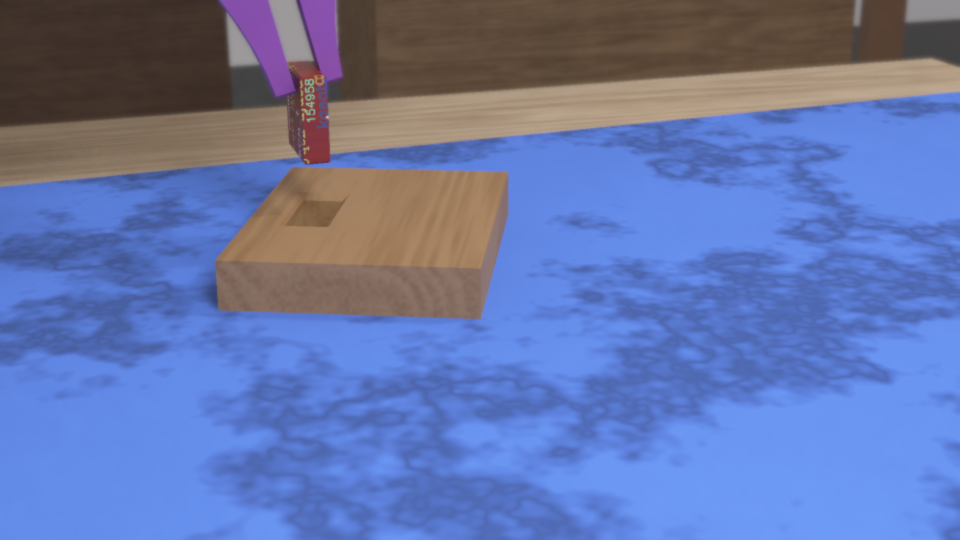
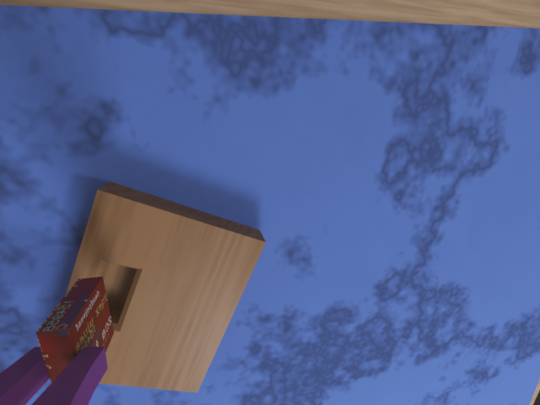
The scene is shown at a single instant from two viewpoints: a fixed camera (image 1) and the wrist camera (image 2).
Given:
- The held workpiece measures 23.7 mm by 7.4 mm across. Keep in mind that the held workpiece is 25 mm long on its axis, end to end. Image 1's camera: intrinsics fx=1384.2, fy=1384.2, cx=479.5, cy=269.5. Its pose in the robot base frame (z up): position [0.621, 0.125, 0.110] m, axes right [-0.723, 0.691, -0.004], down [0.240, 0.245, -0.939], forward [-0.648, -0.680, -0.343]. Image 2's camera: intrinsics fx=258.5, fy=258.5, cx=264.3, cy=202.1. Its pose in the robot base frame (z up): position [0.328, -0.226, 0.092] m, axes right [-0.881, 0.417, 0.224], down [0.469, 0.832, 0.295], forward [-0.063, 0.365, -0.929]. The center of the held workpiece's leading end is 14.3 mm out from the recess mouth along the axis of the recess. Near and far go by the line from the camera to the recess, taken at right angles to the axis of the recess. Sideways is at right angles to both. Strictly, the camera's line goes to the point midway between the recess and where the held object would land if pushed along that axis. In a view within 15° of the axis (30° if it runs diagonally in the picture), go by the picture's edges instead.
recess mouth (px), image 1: [312, 208]
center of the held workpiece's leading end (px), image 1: [309, 153]
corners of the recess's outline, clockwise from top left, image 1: [303, 193], [342, 194], [322, 224], [280, 223]
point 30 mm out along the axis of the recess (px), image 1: [307, 105]
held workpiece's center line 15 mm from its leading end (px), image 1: [306, 102]
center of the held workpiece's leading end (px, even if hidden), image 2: [97, 306]
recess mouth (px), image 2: [110, 297]
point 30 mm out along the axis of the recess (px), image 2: [78, 359]
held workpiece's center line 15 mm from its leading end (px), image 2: [78, 339]
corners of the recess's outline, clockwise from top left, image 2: [104, 264], [136, 271], [116, 327], [85, 322]
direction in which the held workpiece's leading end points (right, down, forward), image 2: [-0.22, -0.29, 0.93]
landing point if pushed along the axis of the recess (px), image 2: [110, 282]
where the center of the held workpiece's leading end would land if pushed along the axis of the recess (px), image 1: [311, 201]

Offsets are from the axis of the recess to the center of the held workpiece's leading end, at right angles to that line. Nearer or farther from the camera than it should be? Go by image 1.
farther

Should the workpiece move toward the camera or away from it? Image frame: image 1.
toward

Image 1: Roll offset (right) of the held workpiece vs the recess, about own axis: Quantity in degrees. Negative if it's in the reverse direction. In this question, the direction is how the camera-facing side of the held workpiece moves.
23

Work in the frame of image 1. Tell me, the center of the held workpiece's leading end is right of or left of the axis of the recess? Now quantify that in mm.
0.2 mm left

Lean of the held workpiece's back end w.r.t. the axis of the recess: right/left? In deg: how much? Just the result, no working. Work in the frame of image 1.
0°
